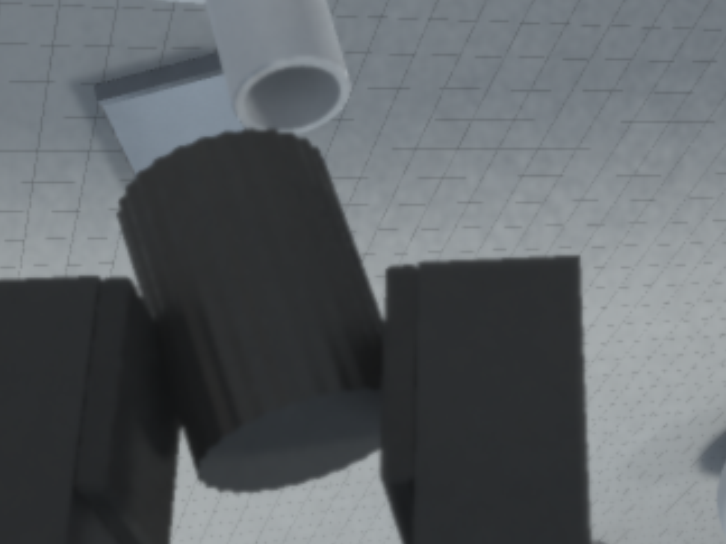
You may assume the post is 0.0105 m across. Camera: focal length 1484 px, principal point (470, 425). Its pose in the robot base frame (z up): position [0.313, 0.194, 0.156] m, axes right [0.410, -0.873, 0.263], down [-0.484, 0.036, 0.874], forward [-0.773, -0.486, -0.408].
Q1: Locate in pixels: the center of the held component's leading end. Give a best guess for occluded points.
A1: (222, 192)
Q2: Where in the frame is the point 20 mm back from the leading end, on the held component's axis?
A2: (294, 403)
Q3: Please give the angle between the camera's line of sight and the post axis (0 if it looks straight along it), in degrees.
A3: 52°
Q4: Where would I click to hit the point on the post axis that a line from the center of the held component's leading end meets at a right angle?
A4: (314, 180)
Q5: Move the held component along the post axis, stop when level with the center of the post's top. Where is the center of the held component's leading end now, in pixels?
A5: (202, 109)
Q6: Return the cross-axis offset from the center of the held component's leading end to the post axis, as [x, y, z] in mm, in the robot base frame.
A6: [2.2, -7.5, 0.0]
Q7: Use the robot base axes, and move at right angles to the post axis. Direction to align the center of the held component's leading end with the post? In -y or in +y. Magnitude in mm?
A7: -y, 8 mm
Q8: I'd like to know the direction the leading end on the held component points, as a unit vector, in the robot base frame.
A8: [0.04, 0.10, -0.99]
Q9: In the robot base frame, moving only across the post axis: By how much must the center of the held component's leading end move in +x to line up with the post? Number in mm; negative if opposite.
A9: 2
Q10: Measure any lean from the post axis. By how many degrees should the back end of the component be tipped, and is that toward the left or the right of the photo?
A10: 4°, toward the left.
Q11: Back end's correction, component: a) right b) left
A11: b
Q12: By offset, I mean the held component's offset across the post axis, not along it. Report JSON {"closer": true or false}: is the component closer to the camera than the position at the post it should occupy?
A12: {"closer": true}
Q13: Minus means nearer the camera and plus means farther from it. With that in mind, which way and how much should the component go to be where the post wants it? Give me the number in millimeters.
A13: +1 mm
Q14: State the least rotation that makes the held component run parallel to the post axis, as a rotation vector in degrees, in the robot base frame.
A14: [-6, 2, 0]
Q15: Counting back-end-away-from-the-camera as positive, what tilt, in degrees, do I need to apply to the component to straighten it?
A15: -5 degrees
